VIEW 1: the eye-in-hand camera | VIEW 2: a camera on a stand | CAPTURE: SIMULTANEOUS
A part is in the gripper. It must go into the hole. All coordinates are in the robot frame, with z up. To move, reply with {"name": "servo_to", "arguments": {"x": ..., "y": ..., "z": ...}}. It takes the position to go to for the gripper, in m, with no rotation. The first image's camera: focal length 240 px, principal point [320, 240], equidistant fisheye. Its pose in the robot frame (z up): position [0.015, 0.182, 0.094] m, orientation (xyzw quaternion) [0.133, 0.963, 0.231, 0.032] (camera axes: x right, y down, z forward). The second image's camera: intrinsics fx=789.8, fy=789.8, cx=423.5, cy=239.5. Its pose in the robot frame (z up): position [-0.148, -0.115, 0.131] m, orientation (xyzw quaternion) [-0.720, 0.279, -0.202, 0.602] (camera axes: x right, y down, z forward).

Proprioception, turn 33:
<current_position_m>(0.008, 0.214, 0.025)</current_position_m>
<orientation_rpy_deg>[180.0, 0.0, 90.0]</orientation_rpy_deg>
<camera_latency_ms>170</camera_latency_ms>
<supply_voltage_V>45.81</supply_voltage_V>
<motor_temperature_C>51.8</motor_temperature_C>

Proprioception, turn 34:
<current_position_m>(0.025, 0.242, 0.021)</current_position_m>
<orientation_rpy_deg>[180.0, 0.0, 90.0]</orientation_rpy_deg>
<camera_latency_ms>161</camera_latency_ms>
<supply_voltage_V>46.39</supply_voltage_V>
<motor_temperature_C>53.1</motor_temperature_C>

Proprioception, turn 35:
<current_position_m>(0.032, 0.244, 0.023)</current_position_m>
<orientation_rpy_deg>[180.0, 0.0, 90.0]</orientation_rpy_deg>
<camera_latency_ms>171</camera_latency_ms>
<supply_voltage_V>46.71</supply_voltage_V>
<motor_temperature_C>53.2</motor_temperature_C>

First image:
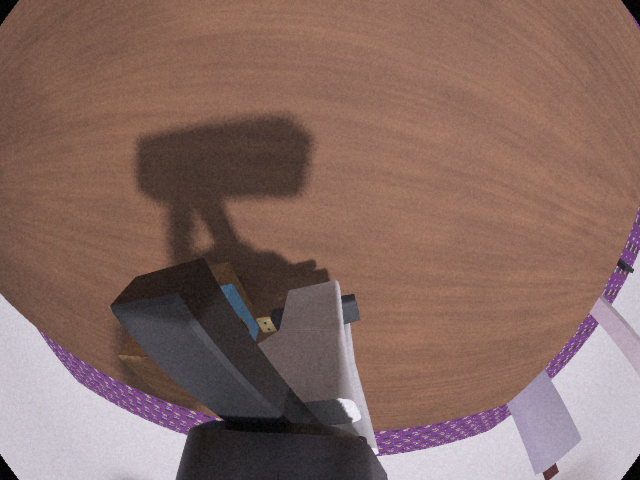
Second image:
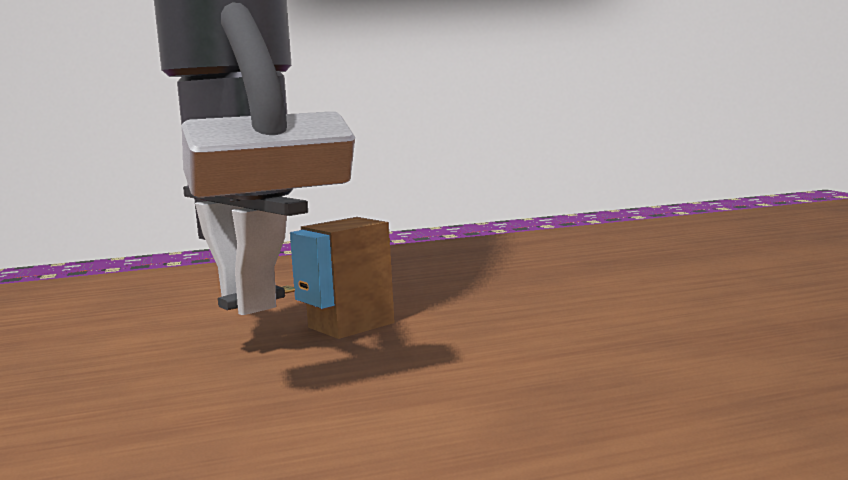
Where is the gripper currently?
(0.032, 0.244, 0.023)
